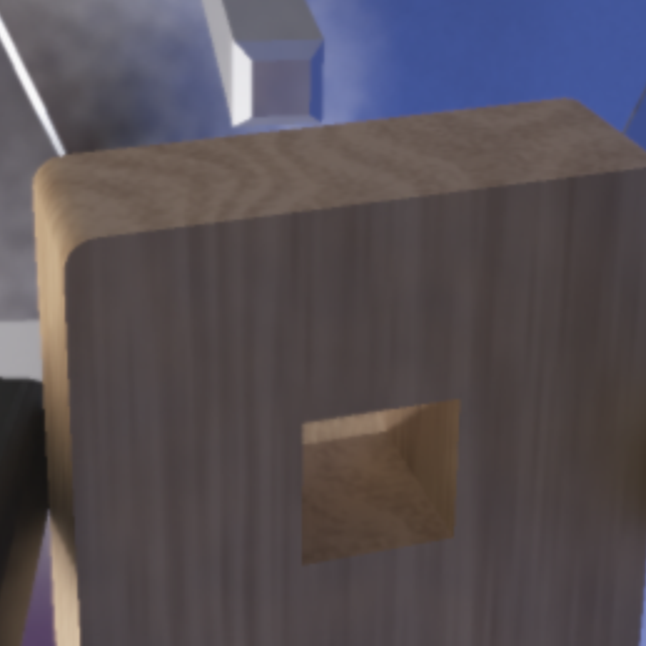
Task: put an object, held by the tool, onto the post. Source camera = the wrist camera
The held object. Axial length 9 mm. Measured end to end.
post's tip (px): [280, 88]
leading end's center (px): [318, 378]
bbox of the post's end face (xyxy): [250, 59, 310, 117]
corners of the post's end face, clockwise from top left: [250, 61], [310, 59], [309, 115], [250, 117]
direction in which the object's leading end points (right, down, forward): [-0.24, -0.28, 0.93]
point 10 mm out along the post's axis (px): [297, 135]
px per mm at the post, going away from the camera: 11.1
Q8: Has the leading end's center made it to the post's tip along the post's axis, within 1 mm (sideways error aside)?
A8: no
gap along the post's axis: 43.8 mm
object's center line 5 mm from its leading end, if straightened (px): [332, 432]
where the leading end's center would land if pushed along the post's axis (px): [238, 88]
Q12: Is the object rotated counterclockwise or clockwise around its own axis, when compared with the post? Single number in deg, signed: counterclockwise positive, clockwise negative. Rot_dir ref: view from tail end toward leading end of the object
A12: +1
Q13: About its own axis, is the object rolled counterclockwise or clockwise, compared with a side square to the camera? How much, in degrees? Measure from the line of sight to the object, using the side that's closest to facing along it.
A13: 27° clockwise
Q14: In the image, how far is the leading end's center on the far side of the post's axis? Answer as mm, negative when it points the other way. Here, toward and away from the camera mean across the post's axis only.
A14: -1.1
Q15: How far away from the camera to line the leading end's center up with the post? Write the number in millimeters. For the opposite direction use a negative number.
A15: +1.1
